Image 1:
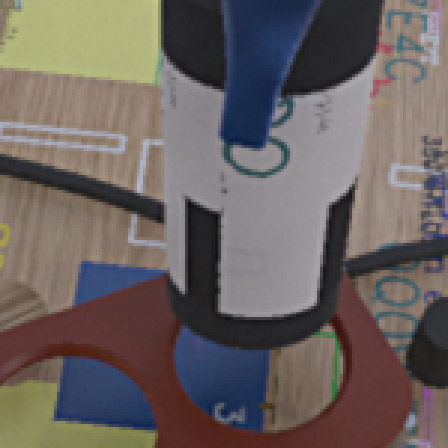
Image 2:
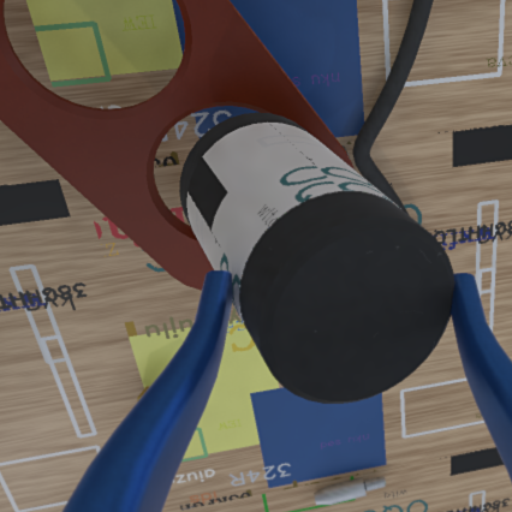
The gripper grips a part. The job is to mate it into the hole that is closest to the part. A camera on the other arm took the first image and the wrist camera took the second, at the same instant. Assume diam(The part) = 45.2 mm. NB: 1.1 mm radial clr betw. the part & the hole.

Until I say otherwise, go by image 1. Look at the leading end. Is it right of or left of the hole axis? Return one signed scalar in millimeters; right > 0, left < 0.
-5
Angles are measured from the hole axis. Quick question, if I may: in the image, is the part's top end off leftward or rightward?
It is off 5.0° leftward.
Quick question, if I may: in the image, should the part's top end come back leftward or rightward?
It should come back 5.0° rightward.
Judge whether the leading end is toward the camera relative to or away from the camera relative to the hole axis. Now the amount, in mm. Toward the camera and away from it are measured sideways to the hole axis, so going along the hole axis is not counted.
Away, 7 mm
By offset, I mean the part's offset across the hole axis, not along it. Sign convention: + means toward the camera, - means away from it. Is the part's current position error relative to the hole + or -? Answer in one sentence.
The error is -.
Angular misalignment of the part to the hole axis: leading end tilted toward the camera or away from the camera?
Toward
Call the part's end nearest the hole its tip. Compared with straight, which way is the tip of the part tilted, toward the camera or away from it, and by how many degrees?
Toward the camera, 13.1°
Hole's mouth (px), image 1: (260, 353)
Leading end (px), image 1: (253, 296)
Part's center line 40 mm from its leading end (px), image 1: (261, 161)
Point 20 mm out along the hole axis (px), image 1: (269, 310)
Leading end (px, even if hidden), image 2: (254, 184)
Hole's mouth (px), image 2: (230, 178)
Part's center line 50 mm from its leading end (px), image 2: (309, 250)
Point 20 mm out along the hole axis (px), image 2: (232, 207)
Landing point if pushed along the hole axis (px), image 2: (251, 163)
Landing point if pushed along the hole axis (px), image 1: (247, 329)
